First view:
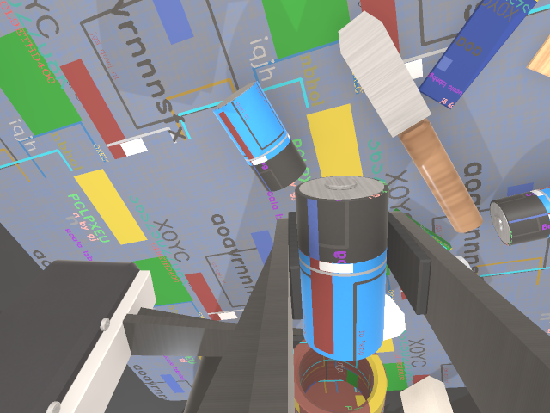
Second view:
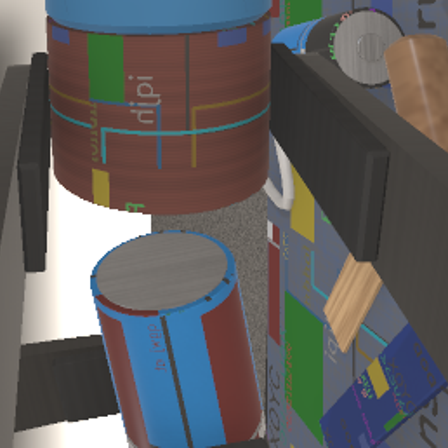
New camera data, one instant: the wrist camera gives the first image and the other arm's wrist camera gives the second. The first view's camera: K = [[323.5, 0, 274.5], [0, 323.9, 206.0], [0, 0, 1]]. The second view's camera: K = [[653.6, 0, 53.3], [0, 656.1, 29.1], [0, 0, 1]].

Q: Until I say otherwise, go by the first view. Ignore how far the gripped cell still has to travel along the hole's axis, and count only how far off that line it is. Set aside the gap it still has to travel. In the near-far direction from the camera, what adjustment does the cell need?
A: Move it nearer the camera.

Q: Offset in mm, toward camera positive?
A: -0.7 mm

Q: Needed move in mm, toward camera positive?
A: 0.7 mm

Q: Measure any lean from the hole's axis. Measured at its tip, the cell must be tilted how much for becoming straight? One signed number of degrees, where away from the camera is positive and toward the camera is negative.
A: +10°

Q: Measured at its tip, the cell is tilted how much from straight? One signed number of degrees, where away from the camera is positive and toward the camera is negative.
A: -10°

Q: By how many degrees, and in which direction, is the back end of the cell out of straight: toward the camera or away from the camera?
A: 10°, away from the camera

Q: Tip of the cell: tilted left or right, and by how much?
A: Right by 2°

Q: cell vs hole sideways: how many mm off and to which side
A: 2.1 mm, right
